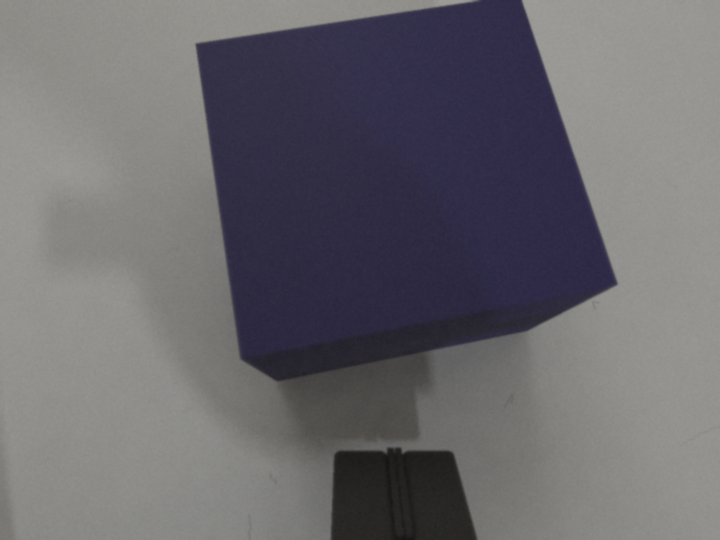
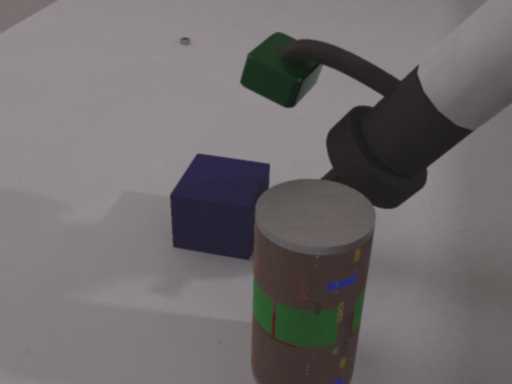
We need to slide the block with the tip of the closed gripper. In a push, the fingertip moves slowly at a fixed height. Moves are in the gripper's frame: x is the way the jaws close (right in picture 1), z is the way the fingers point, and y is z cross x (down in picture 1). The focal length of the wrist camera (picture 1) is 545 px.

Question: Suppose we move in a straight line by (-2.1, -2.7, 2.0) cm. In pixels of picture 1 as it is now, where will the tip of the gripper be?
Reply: (297, 326)

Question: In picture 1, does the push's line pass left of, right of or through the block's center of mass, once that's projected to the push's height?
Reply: Left of it

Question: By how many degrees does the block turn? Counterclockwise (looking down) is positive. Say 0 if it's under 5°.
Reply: -19
